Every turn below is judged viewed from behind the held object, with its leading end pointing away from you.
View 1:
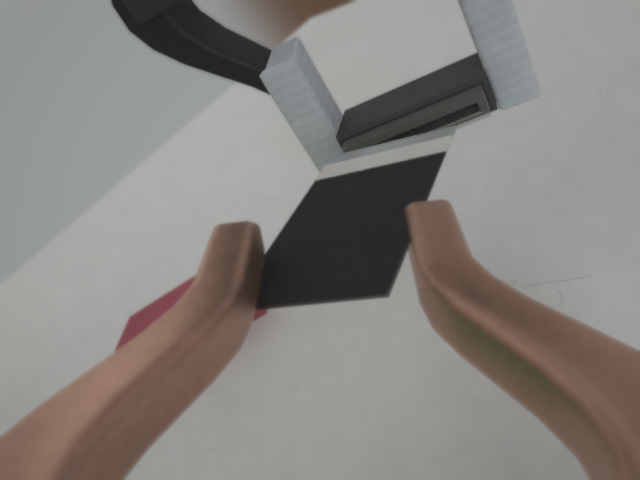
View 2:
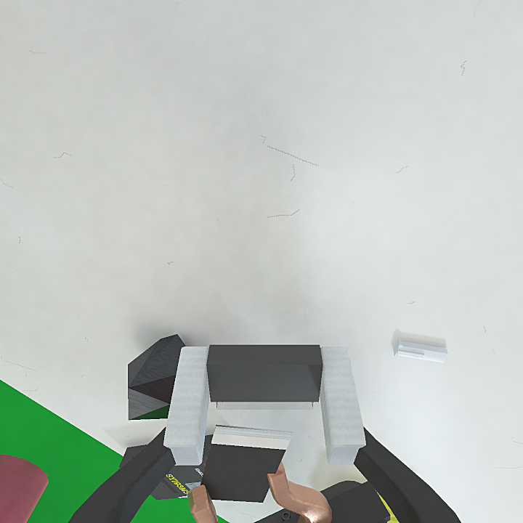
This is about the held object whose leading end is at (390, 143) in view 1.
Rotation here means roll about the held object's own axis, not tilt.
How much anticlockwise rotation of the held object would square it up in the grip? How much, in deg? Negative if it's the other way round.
-18

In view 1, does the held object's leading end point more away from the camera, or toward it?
Away

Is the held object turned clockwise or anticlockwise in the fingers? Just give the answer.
Anticlockwise
